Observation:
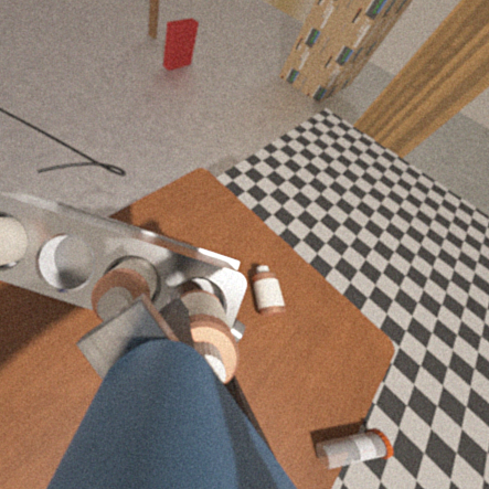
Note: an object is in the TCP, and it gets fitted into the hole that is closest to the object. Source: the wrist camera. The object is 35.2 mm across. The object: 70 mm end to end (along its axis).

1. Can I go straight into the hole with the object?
Yes. It's lined up and straight, so push it straight in.
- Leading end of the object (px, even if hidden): (198, 313)
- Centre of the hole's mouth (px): (197, 306)
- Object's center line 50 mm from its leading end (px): (202, 350)
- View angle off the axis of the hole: 20.1°
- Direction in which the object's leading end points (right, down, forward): [0.00, -0.04, 1.00]
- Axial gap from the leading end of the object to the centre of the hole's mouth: 10.1 mm
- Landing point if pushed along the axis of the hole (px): (197, 307)
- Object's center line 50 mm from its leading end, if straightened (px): (202, 350)
